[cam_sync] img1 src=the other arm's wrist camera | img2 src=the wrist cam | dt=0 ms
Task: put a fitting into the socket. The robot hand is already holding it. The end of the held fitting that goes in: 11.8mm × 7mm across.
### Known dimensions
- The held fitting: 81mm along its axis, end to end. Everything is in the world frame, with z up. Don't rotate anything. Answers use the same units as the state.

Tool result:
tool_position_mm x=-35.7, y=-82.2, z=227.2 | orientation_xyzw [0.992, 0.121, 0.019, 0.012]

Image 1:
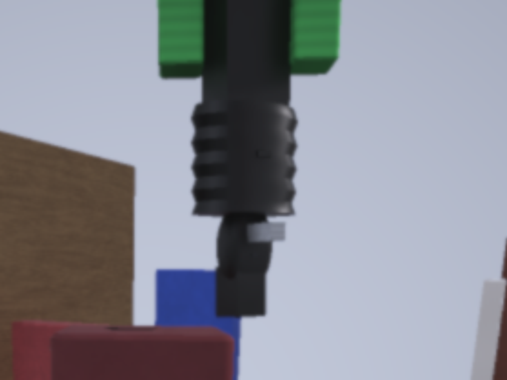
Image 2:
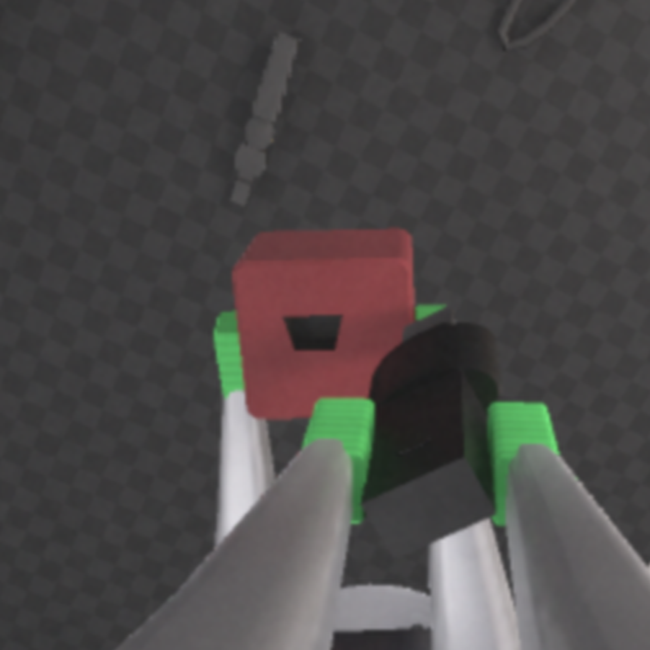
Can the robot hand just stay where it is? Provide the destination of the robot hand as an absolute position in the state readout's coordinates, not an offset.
x=-35.7, y=-82.2, z=227.2
